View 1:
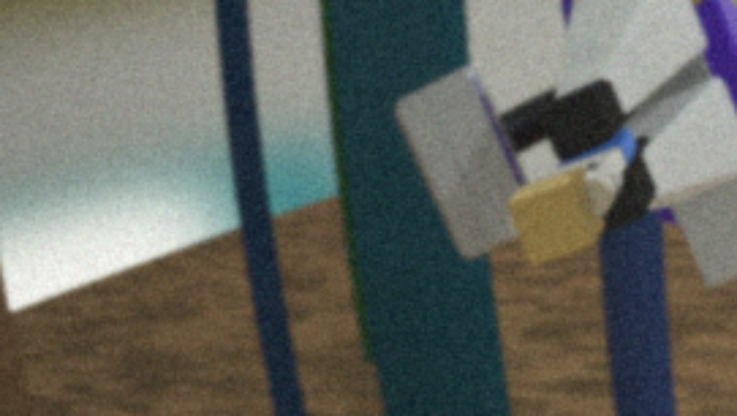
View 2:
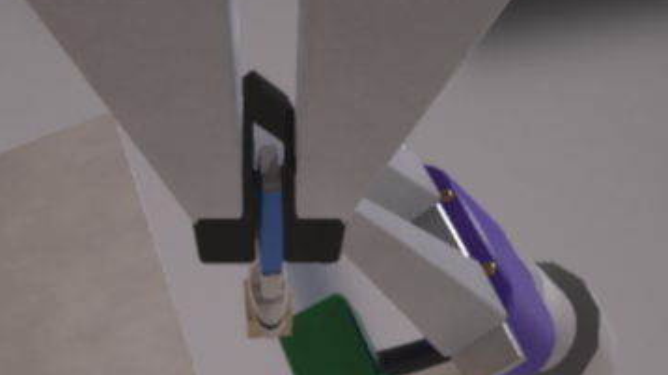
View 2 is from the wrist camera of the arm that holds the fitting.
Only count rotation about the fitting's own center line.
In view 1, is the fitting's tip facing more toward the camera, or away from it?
Toward
